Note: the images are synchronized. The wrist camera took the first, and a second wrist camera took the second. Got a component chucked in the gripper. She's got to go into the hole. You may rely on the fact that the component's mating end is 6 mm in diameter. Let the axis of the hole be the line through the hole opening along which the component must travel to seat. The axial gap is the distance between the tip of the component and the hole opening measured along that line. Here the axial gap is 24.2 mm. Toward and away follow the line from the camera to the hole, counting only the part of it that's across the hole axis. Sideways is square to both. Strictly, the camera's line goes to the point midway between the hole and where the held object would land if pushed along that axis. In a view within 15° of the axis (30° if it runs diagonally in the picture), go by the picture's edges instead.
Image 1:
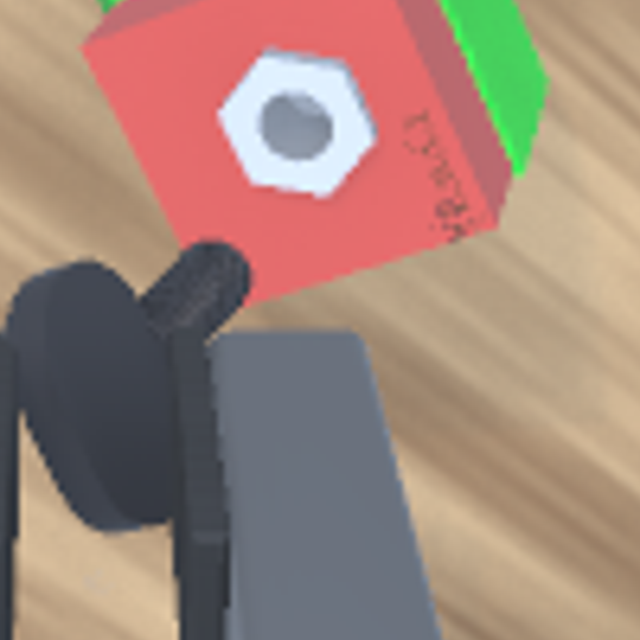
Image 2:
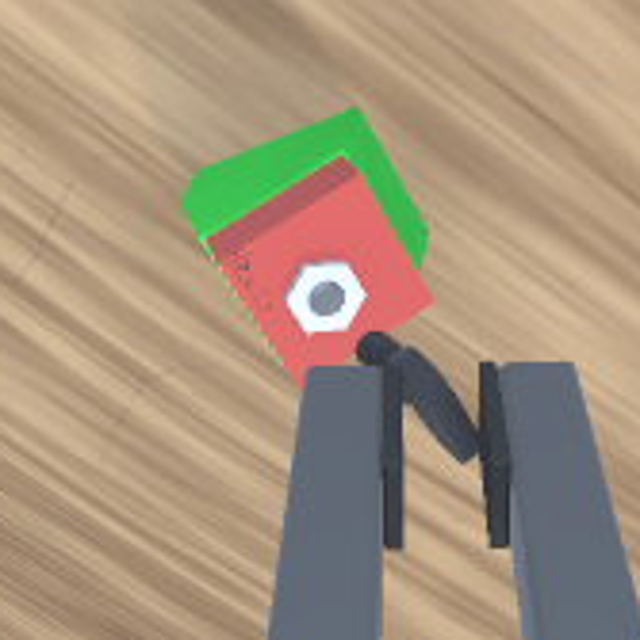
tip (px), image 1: [217, 272]
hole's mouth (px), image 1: [295, 126]
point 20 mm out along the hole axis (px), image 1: [240, 231]
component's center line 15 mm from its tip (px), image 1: [134, 362]
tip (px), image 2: [372, 347]
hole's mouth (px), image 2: [326, 298]
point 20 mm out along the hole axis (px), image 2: [360, 346]
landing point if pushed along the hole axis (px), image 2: [330, 289]
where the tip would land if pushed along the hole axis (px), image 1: [287, 141]
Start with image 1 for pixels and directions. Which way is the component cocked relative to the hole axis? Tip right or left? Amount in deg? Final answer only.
8 degrees right
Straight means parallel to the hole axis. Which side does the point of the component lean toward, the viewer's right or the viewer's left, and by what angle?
The viewer's right, 8°
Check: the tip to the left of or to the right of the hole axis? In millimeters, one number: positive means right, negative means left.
0
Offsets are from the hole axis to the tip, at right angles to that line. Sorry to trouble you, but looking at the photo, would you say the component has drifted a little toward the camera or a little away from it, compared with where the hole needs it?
away
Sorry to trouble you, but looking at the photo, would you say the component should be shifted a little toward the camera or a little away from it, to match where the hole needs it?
toward
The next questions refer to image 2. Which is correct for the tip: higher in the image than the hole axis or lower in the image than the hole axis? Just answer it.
higher
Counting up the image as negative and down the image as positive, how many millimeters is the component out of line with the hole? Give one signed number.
-1 mm
